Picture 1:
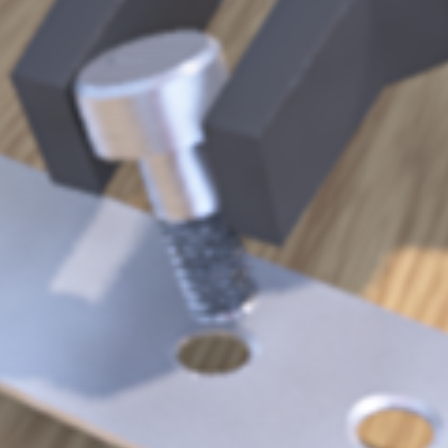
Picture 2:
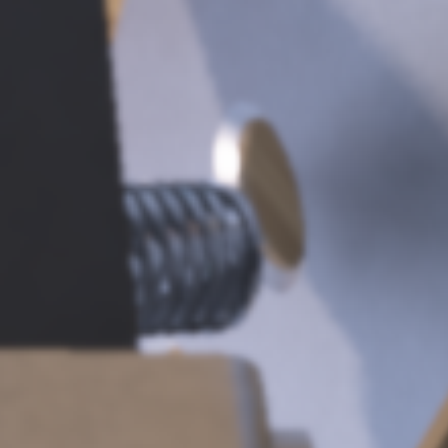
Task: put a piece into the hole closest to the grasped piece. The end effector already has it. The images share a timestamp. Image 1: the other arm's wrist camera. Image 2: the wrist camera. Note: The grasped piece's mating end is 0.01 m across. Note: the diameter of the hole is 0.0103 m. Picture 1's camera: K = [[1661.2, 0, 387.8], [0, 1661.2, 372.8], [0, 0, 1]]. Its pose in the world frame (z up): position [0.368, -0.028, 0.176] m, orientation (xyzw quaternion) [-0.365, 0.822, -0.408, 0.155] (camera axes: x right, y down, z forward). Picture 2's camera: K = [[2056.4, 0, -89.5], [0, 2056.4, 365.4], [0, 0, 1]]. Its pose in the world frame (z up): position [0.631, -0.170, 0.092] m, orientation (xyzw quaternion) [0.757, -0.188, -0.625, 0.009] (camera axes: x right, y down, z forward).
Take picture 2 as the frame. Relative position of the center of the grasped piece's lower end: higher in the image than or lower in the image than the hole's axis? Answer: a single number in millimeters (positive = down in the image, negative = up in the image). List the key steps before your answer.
Leading end at (220, 257), hole at (259, 198)
Gap along the axis ≈ 4.6 mm
Pushed straight in, it lands at (285, 240)
Its miss has a component of 47.4 px down in the image
Scale that way ≈ 15.57 px/mm
Offset = 47.4 / 15.57 = 3.0 mm
Answer: +3.0
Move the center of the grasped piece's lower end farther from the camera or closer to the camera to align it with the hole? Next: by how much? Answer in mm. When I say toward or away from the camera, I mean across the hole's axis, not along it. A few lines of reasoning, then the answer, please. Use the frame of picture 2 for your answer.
Picture 2: leading end at (220, 257), hole at (259, 198)
Picture 1: leading end at (225, 305), hole at (213, 347)
Let g be the gap along the axis, d the offset away from picture 2's camera, and s the offset downward in picture 2
s ≈ 3.0 mm
In picture 2 it looks 3.2 mm out along the axis: 0.92 g + 0.39 d = 3.2
In picture 1 it looks 5.7 mm out along the axis: 0.79 g - 0.56 d + 0.24 s = 5.7
Solving: g = 4.5 mm, d = -2.5 mm
Answer: 2.5 mm farther
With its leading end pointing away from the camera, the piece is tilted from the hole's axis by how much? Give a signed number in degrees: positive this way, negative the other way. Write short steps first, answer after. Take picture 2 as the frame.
If it were straight, the piece would be seen about 68° from end-on
It's seen about 54° from end-on
Its back end leans 68 - 54 = 14° closer to the camera, so its leading end points farther from the camera
Answer: +14
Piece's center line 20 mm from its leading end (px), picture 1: (181, 172)
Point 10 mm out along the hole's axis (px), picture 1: (211, 287)
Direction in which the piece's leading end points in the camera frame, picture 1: [0.24, 0.84, 0.49]
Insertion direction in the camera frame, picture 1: [-0.04, 0.78, 0.62]
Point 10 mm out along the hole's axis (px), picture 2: (117, 234)
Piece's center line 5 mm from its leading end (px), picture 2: (154, 259)
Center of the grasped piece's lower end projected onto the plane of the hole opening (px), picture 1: (226, 332)
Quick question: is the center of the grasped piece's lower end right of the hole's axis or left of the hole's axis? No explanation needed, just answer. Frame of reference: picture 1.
Right
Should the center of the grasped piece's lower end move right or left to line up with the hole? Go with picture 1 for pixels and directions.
Left
